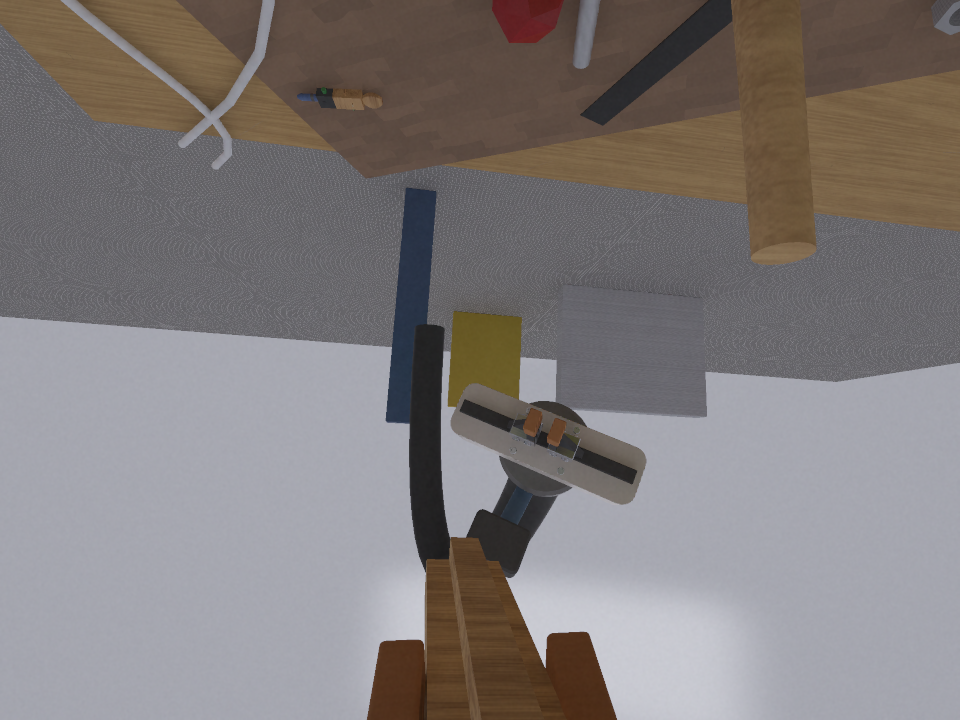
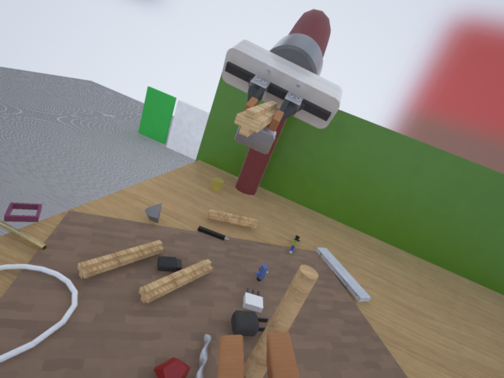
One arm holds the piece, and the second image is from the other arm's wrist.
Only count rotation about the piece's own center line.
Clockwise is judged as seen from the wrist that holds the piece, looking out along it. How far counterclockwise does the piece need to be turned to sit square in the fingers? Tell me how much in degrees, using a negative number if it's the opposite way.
+5
